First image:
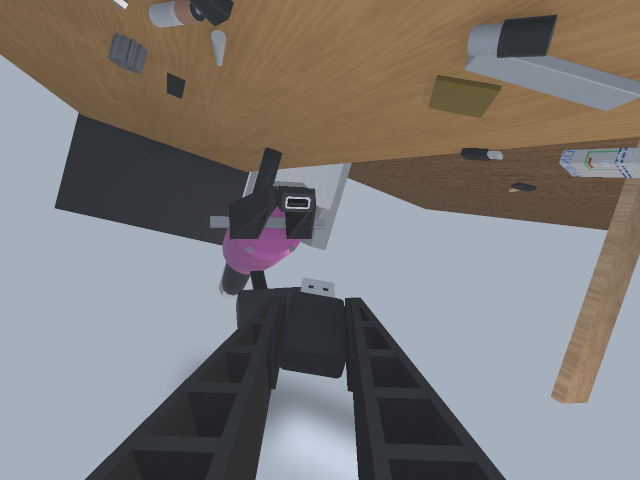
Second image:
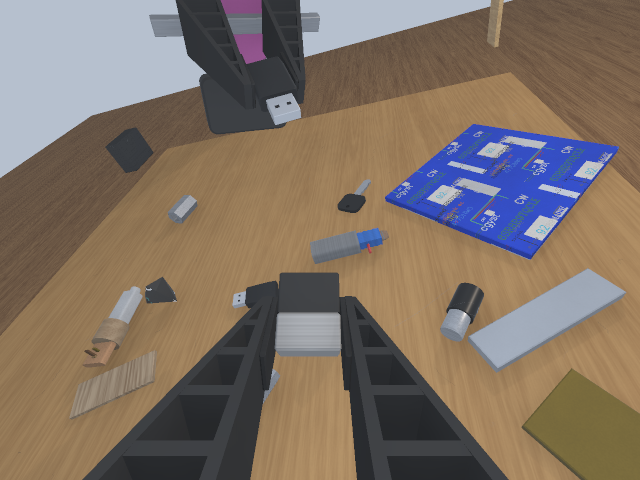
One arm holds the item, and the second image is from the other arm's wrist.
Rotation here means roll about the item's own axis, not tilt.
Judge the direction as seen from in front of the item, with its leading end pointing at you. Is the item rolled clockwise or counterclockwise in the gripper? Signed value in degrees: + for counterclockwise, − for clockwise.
11

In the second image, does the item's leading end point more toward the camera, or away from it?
Toward

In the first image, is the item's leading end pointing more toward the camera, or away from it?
Away
